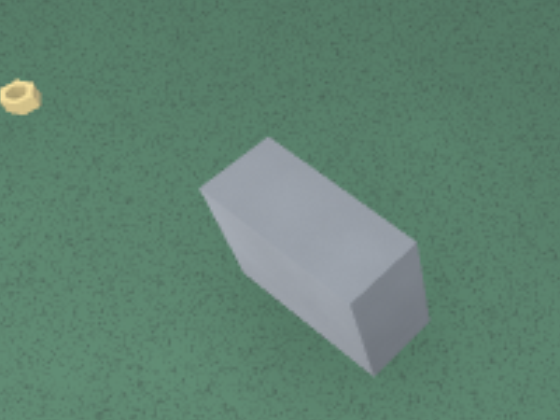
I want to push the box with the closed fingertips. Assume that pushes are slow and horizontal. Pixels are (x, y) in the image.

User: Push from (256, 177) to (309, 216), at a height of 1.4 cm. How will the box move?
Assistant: It slides, and turns clockwise by about 20° (seen from above).

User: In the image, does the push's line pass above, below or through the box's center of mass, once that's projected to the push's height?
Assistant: Above it

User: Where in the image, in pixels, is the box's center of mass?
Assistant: (322, 259)

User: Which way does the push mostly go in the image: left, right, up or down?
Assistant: right
